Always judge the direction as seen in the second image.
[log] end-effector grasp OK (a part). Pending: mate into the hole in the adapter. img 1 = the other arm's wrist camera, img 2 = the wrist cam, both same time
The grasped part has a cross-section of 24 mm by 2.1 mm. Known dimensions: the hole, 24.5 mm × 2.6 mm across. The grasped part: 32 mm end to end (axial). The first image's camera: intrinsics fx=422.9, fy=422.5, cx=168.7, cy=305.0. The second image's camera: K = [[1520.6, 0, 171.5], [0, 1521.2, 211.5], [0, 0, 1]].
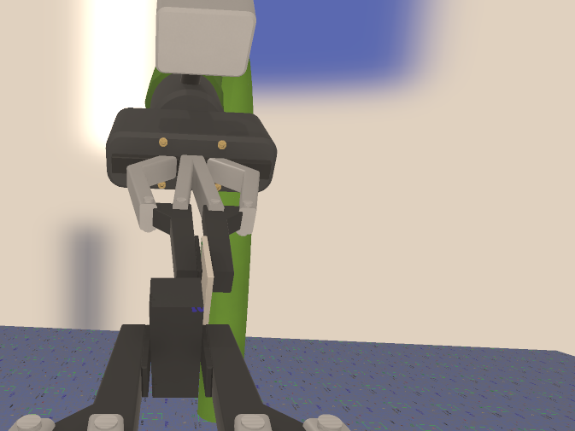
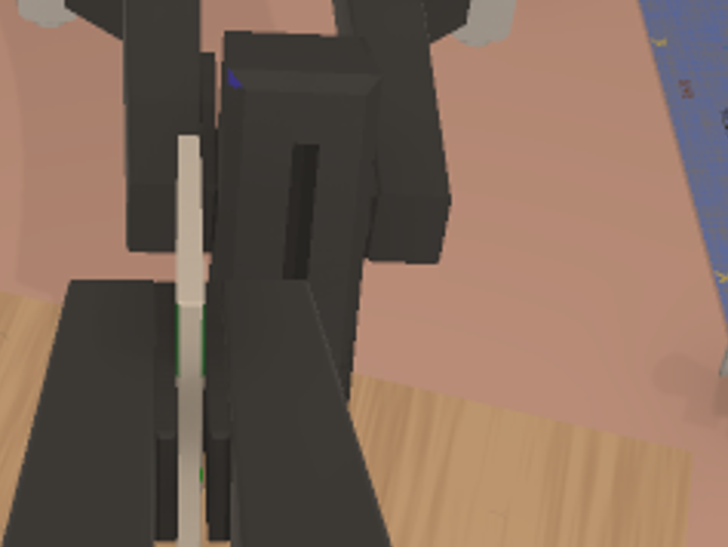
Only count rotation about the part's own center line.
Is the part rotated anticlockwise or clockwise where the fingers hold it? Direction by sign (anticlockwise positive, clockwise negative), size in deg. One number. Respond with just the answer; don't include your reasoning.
0
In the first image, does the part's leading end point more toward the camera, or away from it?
Toward
